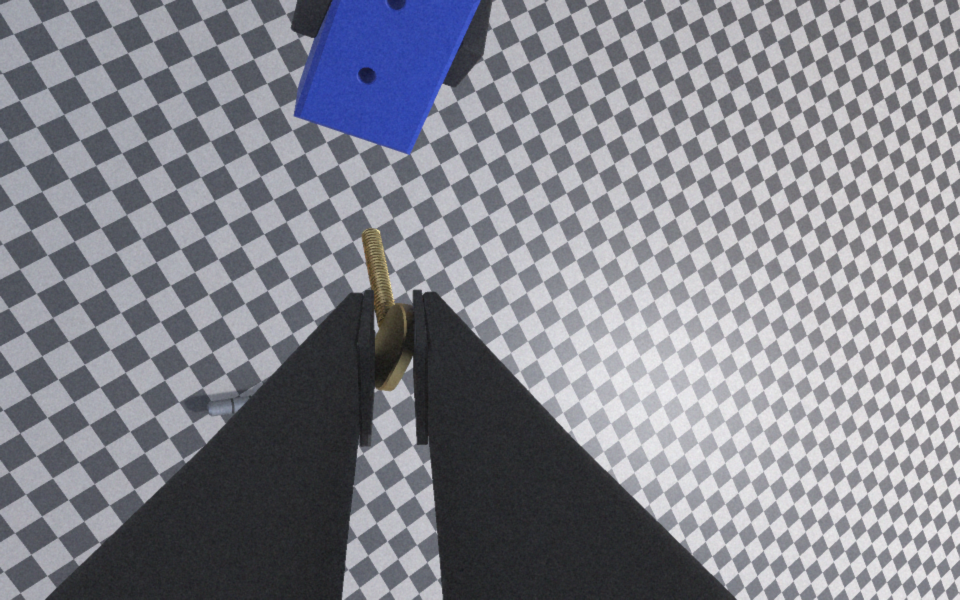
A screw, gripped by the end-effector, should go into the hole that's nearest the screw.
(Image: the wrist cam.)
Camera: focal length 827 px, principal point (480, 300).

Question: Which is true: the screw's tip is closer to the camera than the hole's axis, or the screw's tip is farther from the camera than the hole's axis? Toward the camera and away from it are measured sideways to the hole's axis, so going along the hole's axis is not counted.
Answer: Farther
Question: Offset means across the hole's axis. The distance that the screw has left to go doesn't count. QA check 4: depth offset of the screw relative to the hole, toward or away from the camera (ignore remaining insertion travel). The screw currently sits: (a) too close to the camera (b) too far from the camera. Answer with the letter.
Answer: b
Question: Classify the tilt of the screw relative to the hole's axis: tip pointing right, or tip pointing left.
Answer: Left
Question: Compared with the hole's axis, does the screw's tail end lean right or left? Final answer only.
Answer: Right
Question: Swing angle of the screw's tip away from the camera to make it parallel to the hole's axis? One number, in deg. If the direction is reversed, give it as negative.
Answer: 1
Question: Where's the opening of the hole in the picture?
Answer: (366, 76)
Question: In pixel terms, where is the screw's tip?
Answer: (370, 234)
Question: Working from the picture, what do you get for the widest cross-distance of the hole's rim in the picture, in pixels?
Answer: 18
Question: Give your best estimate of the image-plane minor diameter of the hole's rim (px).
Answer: 16
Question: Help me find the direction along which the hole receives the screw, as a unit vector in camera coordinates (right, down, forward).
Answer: [-0.08, -0.68, 0.73]
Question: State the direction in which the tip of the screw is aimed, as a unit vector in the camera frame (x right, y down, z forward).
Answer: [-0.22, -0.70, 0.68]
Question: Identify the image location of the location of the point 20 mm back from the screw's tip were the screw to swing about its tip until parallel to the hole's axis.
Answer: (368, 301)
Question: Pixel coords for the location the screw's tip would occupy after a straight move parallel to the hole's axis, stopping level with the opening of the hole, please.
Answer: (375, 81)
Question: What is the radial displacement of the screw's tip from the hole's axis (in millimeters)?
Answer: 2.6
